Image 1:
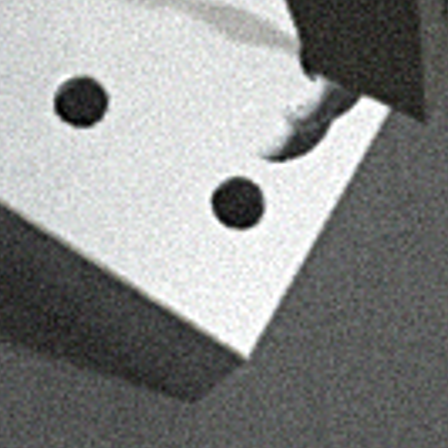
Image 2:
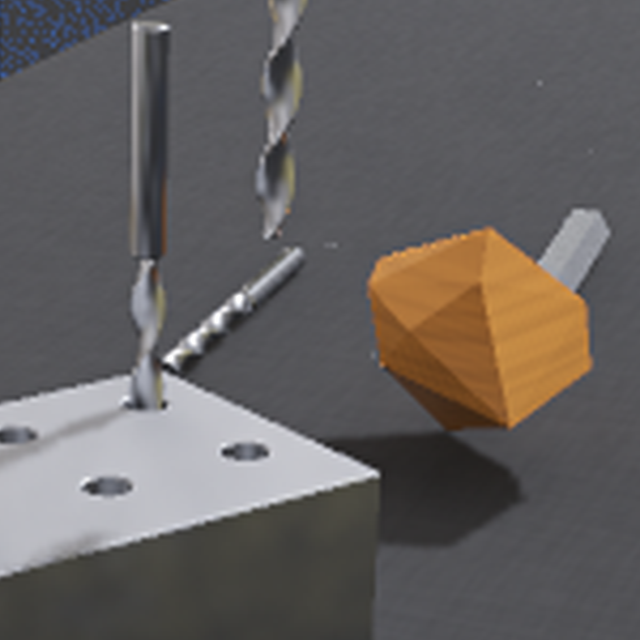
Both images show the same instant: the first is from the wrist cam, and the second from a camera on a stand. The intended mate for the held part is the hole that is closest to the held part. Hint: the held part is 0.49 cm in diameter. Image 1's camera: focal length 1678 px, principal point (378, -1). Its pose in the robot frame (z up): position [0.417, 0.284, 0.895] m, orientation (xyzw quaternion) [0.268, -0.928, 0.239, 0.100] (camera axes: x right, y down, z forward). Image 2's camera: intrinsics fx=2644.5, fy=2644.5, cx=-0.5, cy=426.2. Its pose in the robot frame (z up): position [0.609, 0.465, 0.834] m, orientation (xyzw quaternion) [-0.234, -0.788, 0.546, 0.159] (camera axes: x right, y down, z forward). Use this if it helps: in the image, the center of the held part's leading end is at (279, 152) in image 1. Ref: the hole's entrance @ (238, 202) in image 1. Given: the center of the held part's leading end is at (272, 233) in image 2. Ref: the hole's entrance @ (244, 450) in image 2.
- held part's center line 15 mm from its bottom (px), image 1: (318, 106)
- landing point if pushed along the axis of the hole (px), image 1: (209, 236)
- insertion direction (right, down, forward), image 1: [-0.31, 0.39, 0.87]
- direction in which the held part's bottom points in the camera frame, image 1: [-0.30, 0.36, 0.88]
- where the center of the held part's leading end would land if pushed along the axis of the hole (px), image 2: (265, 465)
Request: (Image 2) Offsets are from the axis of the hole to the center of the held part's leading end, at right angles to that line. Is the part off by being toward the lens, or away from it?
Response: Toward the lens, 4.9 mm.
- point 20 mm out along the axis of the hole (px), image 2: (248, 306)
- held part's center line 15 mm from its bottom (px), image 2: (279, 118)
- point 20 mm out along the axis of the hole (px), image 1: (283, 148)
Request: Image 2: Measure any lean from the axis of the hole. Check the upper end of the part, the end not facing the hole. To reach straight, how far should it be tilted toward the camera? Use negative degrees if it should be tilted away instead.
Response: -2°
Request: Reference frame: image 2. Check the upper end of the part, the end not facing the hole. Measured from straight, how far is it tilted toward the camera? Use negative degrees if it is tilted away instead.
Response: 2°
